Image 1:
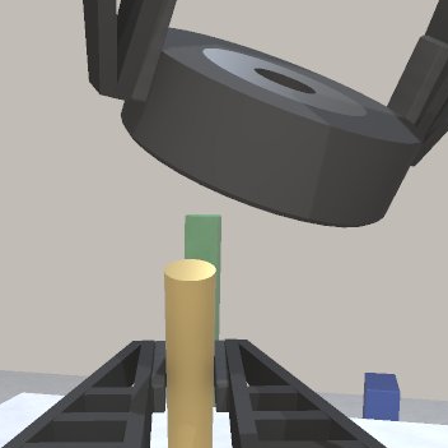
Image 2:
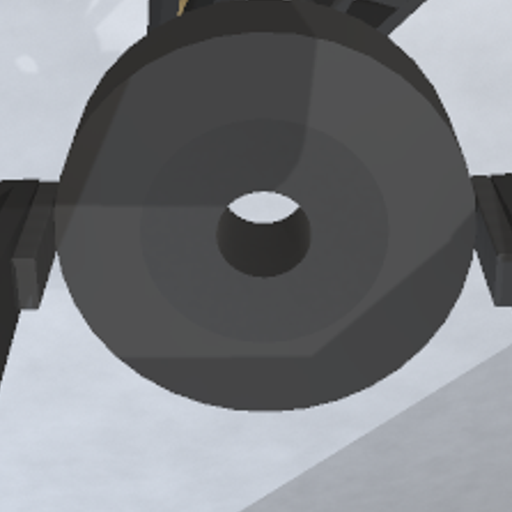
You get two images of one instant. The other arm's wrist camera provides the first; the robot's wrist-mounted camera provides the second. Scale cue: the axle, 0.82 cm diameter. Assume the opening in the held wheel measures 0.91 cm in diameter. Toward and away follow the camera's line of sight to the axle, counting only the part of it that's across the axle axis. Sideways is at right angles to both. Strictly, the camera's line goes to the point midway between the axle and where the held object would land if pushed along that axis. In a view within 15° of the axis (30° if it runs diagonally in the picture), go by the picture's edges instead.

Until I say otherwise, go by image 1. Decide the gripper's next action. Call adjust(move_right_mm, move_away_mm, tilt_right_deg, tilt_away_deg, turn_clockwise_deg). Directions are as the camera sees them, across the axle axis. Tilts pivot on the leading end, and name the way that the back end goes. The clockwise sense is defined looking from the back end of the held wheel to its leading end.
adjust(-9.1, 0.2, -19, 0, 0)
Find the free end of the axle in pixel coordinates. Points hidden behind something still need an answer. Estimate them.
(189, 269)
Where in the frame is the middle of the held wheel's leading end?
(252, 162)
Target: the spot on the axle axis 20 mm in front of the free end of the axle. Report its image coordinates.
(189, 142)
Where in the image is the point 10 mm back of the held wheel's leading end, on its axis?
(279, 94)
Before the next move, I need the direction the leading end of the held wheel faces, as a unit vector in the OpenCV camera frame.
[-0.31, 0.81, 0.49]
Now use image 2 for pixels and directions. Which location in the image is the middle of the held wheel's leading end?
(263, 183)
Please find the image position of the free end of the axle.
(284, 127)
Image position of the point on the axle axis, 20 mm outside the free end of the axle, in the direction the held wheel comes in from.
(344, 218)
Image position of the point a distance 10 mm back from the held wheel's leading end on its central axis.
(263, 226)
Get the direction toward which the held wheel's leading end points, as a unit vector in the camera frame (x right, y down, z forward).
[0.04, -0.42, 0.91]
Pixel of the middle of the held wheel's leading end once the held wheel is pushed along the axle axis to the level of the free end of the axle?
(217, 105)
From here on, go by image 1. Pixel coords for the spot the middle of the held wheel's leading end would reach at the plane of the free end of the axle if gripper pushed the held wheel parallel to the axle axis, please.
(247, 271)
